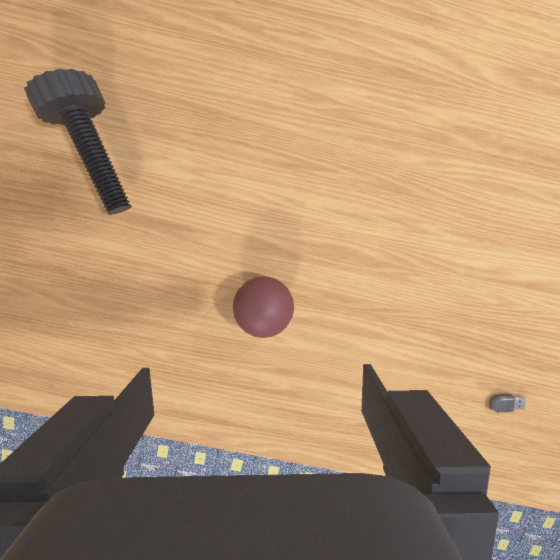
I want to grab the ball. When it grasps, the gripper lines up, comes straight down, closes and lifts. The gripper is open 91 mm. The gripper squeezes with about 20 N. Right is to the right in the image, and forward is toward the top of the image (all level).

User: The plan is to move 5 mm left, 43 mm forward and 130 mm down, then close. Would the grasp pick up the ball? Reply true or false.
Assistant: false

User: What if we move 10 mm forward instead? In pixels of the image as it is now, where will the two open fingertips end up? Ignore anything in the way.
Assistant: (150, 370) and (363, 366)

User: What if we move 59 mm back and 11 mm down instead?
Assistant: (170, 486) and (350, 483)
